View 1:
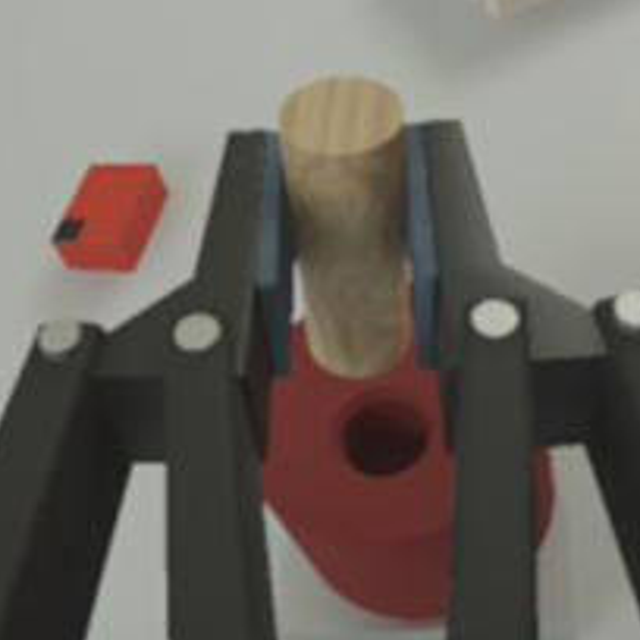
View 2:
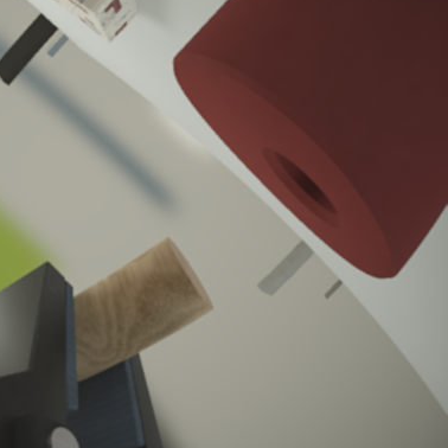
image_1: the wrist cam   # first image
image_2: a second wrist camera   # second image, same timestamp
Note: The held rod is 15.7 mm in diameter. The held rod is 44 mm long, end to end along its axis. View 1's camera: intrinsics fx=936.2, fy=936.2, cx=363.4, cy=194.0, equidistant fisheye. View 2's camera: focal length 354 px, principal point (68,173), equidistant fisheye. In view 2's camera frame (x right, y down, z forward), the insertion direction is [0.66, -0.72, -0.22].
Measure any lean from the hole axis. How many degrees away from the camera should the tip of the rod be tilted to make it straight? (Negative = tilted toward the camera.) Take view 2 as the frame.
-5°
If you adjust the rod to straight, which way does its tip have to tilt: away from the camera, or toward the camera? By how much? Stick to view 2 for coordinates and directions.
Toward the camera, 5 degrees
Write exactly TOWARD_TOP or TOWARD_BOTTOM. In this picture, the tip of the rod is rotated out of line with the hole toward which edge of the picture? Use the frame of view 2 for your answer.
TOWARD_BOTTOM
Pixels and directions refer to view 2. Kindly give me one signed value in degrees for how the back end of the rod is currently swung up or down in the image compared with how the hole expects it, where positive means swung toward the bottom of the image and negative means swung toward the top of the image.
-9°
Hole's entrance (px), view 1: (382,432)
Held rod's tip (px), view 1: (358,337)
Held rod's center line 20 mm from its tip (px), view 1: (351,248)
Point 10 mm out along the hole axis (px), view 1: (370,403)
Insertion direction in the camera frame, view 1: [0.22, 0.68, 0.70]
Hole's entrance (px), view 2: (301,188)
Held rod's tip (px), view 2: (191,272)
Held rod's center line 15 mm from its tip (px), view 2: (121,315)
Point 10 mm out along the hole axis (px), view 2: (261,232)
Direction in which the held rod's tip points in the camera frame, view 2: [0.78, -0.58, -0.21]
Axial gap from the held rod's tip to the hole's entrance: 23.8 mm
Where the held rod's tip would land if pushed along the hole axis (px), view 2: (286,176)
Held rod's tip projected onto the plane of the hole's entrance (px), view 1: (388,413)
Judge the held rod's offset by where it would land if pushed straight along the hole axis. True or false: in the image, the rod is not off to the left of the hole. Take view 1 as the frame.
True
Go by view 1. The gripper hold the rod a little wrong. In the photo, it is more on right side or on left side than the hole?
Right side
